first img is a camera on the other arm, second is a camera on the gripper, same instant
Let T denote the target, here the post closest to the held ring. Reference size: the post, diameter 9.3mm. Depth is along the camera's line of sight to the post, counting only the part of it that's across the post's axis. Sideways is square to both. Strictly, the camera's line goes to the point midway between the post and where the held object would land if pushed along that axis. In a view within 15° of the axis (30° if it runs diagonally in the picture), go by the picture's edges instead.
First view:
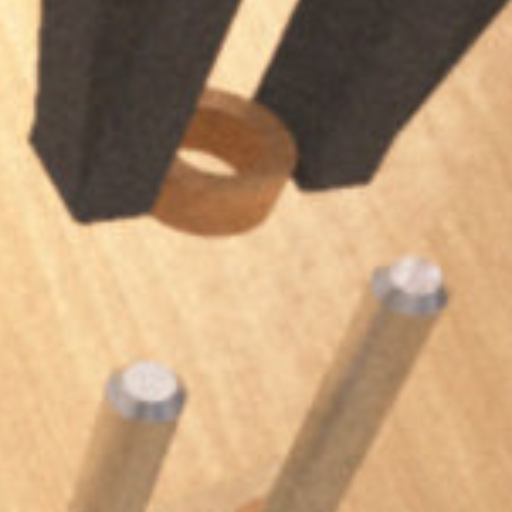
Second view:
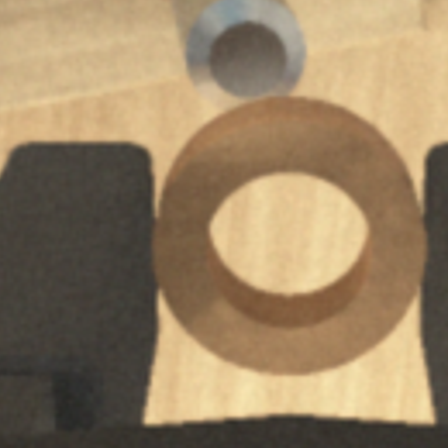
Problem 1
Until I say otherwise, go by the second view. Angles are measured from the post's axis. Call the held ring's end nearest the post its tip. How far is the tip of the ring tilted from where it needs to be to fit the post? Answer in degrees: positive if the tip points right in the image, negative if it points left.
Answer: +6°
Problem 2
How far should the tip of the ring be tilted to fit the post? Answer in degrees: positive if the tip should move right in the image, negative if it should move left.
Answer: -6°
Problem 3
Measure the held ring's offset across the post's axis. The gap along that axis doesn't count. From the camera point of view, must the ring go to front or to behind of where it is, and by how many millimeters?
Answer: To front, 3.2 mm
